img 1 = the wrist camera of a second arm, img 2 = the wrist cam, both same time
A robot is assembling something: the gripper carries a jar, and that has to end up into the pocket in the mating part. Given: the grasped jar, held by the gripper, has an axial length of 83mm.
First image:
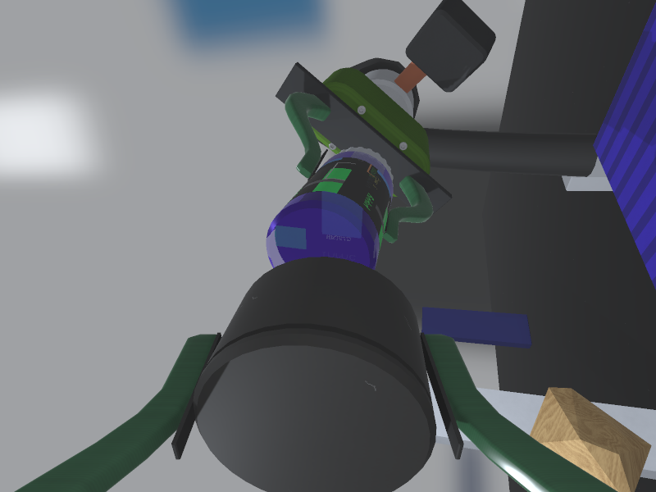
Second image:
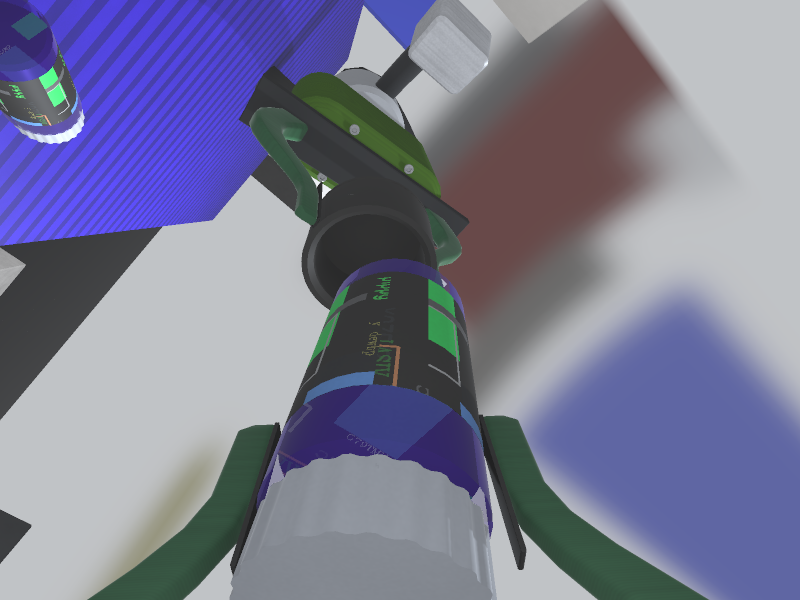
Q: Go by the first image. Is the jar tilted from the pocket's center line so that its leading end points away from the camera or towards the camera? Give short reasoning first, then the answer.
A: Leading end at (318, 256)
50 mm back along its center line: (346, 204)
If it were straight, that would be at (332, 206)
The difference has a component of 5.9 px towards the camera
At about 2.02 px/mm, that's 5.9 / 2.02 = 2.9 mm
Its back end leans asin(2.9 / 50) = 3° that way, so its leading end points away from the camera
Answer: away
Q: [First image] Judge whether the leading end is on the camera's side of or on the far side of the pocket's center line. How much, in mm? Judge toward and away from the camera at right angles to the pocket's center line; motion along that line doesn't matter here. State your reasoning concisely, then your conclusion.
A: The first image: leading end at (318, 256), pocket at (326, 336)
The second image: leading end at (398, 316), pocket at (369, 268)
Let g be the gap along the axis, d the offset away from the first image's camera, and s the offset to the right in the first image
s ≈ -7.9 mm
In the first image it looks 26.0 mm out along the axis: 0.66 g - 0.75 d - 0.04 s = 26.0
In the second image it looks 13.9 mm out along the axis: 0.51 g + 0.8 d - 0.32 s = 13.9
Solving: g = 31.9 mm, d = -6.1 mm
Answer: 6.1 mm to the camera's side
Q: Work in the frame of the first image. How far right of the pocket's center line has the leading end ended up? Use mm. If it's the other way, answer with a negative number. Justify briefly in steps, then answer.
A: Leading end at (318, 256), pocket at (326, 336)
Gap along the axis ≈ 31.9 mm
Pushed straight in, it lands at (302, 312)
Its miss has a component of 29.0 px left
Scale that way ≈ 3.69 px/mm
Offset = 29.0 / 3.69 = 7.9 mm
Answer: -7.9
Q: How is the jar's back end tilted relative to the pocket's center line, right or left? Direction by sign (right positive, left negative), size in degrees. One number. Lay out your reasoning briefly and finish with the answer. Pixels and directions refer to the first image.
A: Leading end at (318, 256)
50 mm back along its center line: (346, 204)
If it were straight, that would be at (332, 206)
The difference has a component of 13.1 px right
At about 2.14 px/mm, that's 13.1 / 2.14 = 6.1 mm
Its back end leans asin(6.1 / 50) = 7° that way, so its leading end points left
Answer: 7
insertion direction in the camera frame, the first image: [-0.11, 0.44, -0.89]
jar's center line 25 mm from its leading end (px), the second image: (392, 365)
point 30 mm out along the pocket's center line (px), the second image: (366, 317)
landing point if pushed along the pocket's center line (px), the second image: (396, 263)
